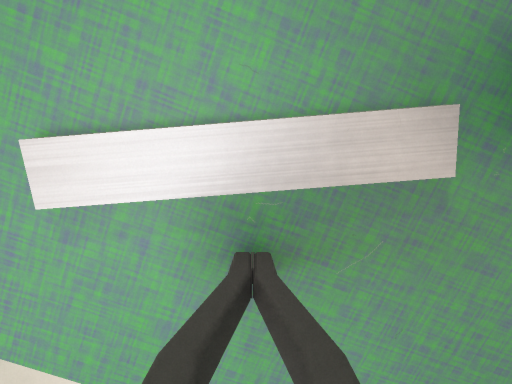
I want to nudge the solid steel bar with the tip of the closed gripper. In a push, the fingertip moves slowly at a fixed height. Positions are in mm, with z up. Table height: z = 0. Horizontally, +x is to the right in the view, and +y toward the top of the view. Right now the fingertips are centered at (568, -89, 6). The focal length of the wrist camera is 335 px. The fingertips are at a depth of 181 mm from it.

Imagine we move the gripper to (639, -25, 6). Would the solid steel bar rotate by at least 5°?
Yes.

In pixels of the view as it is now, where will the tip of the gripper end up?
(394, 146)
